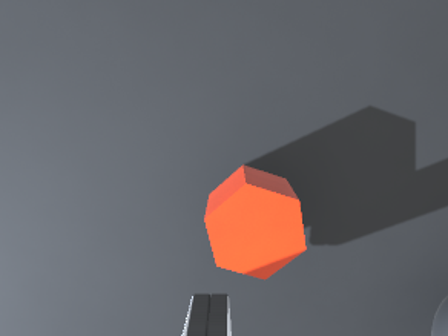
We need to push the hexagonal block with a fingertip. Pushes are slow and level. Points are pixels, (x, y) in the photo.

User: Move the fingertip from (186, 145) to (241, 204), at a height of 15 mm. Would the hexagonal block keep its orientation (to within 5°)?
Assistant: Yes.
